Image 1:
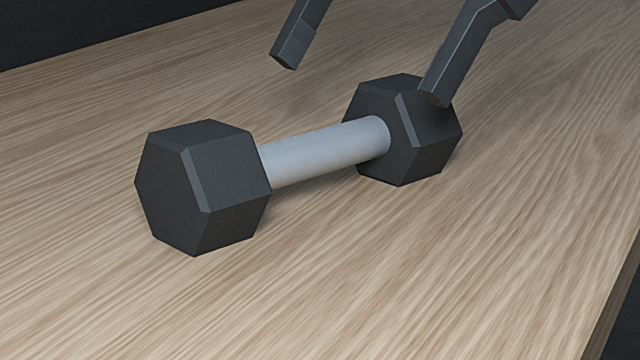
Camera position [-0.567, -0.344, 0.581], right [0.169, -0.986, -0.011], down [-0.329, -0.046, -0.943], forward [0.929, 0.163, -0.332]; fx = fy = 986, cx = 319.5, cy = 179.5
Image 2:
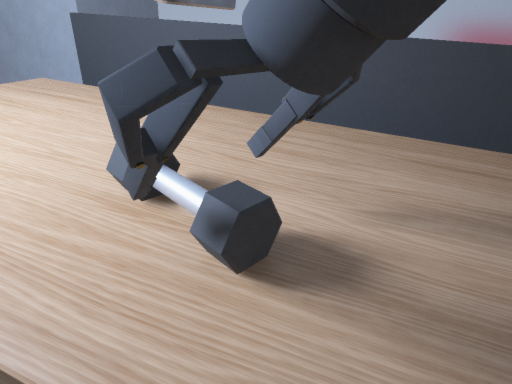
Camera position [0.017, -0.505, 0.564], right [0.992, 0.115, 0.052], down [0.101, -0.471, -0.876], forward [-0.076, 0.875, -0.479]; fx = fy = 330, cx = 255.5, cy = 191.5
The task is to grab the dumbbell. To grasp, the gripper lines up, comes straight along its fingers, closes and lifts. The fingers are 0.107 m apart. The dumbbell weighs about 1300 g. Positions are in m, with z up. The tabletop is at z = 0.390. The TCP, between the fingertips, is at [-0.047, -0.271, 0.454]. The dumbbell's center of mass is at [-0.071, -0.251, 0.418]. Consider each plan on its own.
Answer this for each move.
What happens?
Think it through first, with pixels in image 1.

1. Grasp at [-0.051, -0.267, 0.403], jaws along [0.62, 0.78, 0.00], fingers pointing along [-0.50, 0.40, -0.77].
Open fingertips: [282, 150] and [413, 195]
Their height above the table: 0.013 m
Way in: clear.
The fingers overlap it by 0.063 m from their tips.
They meet a corner or a slope.
That's too steep for friction to hold.
Answer: It slips out of the fingers as they lift.

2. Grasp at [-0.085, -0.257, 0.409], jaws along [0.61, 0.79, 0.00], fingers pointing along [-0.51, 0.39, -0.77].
Open fingertips: [252, 156] and [389, 205]
Their height above the table: 0.019 m
Way in: clear.
The fingers overlap it by 0.034 m from their tips.
Width at the pads: 0.023 m
Once gripped, the pads press on it head-on.
Weight: about 1300 g
Center of mass: [309, 155]
The pads can hold that.
Answer: It's held firmly, and lifts cleanly.
